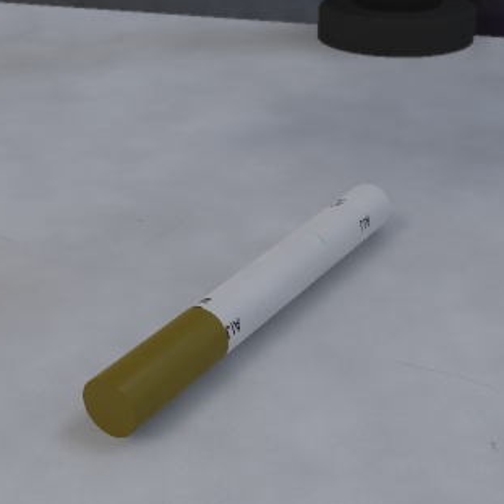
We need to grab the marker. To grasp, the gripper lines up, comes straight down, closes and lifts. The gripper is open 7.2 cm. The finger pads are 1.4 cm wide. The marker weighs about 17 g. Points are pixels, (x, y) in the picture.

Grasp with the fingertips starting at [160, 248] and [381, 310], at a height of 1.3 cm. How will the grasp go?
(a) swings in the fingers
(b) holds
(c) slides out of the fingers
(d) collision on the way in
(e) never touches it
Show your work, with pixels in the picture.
Way in: clear.
The fingers overlap it by 0.3 cm from their tips.
They meet a corner or a slope.
That's too steep for friction to hold.
Answer: c
